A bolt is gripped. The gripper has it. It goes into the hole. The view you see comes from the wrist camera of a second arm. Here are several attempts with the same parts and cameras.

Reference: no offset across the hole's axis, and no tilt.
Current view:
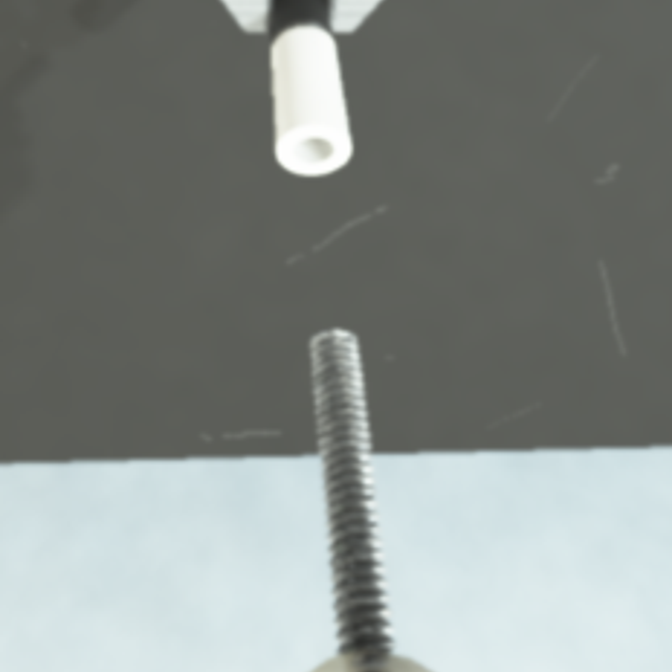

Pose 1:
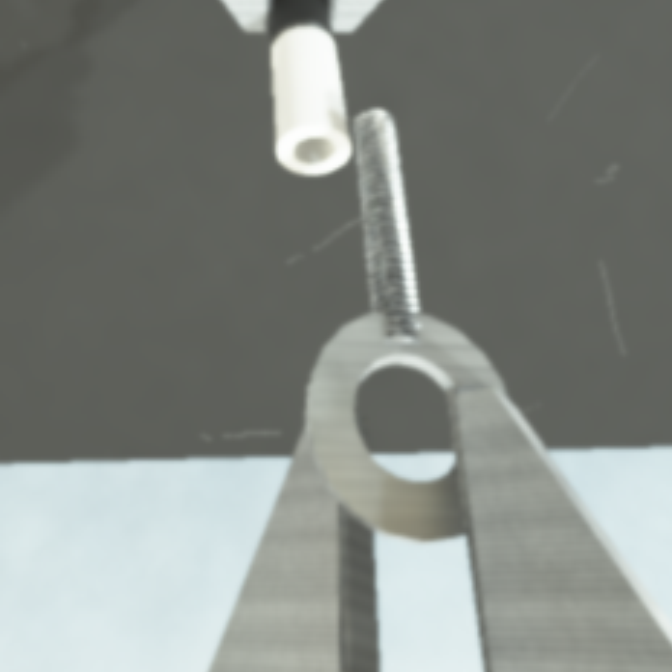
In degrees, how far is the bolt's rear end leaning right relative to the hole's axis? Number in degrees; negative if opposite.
-3
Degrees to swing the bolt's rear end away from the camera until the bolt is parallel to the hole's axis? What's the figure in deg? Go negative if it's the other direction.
-7
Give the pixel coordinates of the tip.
[373, 120]

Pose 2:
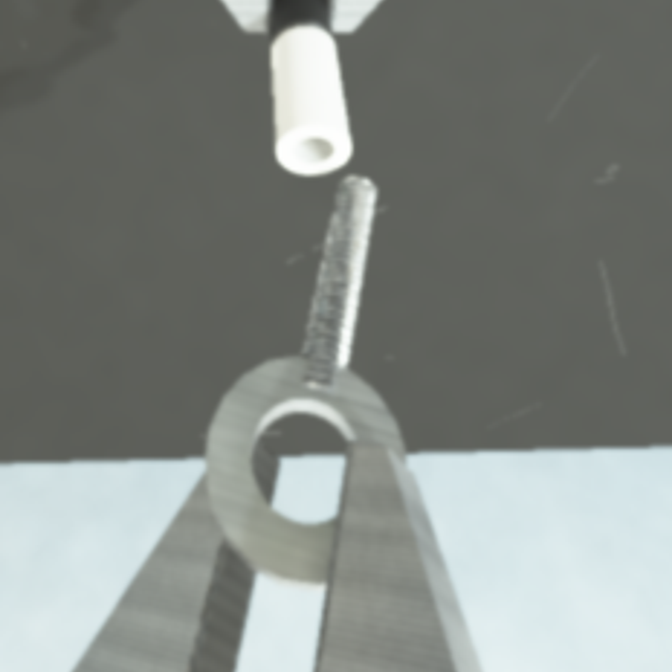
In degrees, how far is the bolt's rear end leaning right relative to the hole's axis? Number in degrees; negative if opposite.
-16
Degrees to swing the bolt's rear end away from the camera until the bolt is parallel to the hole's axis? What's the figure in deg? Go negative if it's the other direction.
4
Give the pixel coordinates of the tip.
[357, 188]

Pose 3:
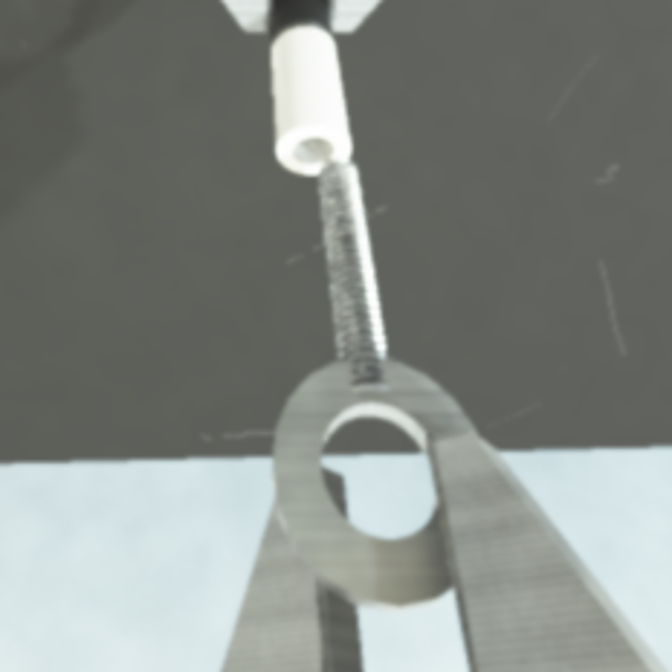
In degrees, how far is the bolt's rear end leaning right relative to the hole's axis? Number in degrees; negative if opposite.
0
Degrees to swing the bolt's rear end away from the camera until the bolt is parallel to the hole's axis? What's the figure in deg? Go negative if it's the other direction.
0
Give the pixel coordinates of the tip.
[337, 169]

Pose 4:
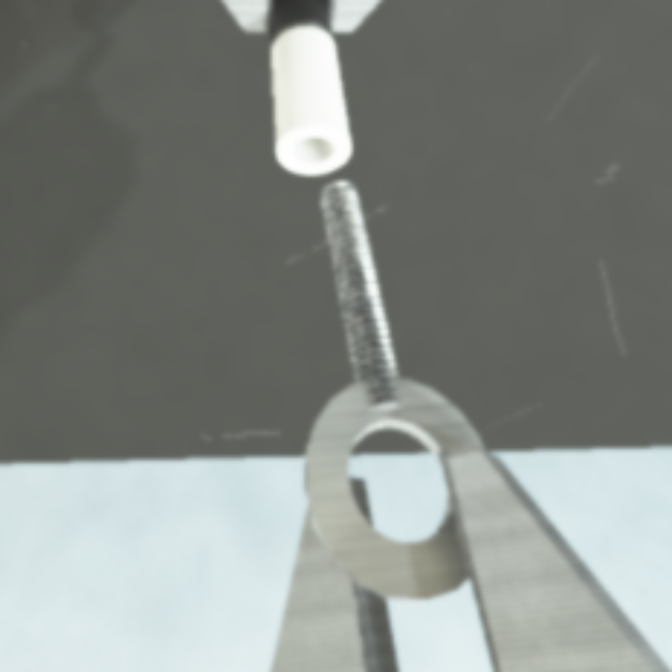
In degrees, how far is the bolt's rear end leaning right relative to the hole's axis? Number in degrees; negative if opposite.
4
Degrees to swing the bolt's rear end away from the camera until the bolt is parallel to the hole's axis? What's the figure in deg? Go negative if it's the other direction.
-7
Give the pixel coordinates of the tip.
[337, 190]

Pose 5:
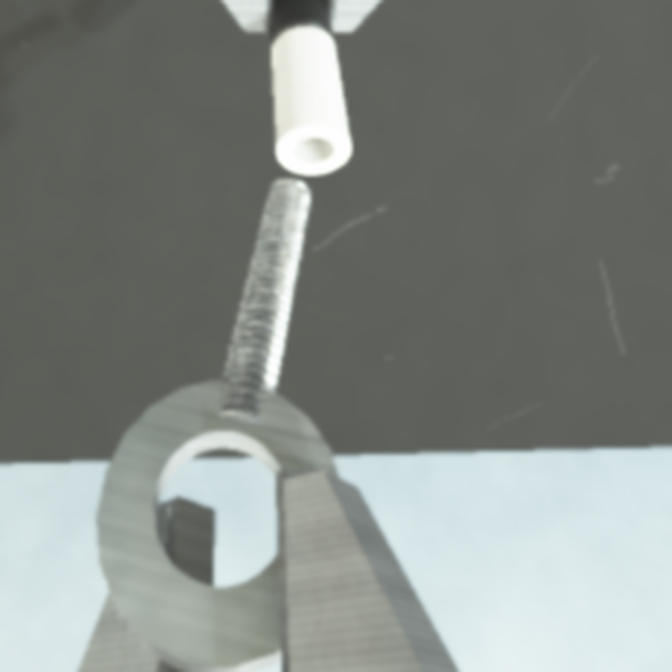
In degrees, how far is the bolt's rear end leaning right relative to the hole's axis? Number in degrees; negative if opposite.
-12
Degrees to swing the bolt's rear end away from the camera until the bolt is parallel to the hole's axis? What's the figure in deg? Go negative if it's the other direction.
8
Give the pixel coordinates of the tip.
[290, 192]

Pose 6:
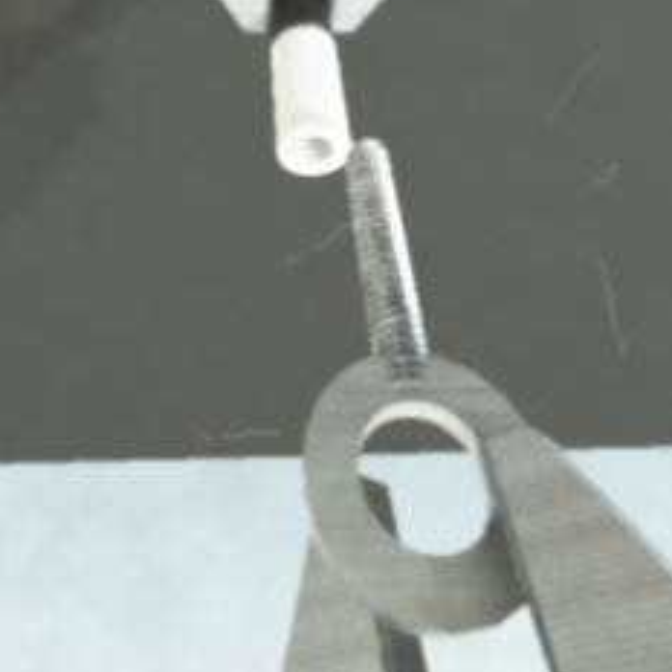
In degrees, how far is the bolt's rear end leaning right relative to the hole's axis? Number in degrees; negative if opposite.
0
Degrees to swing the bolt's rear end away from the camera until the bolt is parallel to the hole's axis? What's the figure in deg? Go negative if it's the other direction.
1
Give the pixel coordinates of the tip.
[364, 152]

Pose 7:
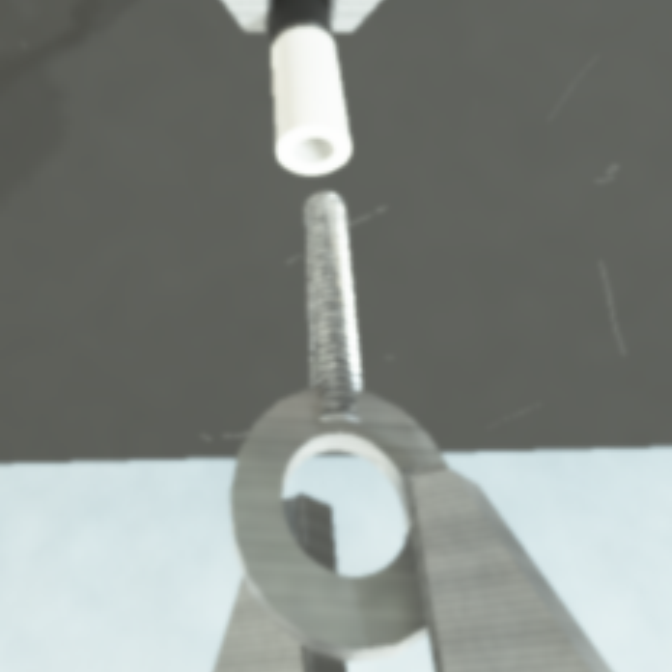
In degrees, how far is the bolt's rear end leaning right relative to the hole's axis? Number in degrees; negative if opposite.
-2
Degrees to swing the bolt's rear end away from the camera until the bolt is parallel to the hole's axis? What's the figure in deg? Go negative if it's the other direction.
8
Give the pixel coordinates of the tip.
[324, 205]
